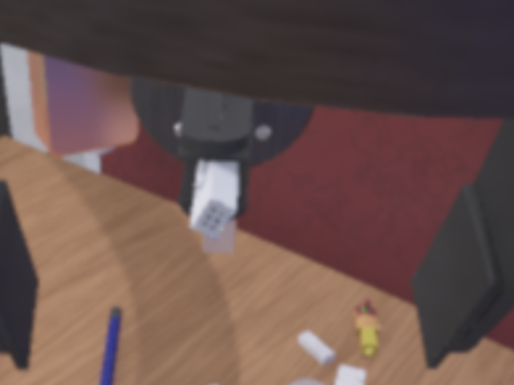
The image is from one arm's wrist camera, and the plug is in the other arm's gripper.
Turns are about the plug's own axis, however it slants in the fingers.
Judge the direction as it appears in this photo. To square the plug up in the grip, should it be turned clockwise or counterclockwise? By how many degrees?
29° counterclockwise
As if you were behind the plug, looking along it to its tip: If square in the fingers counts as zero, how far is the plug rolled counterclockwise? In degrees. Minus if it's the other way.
+29
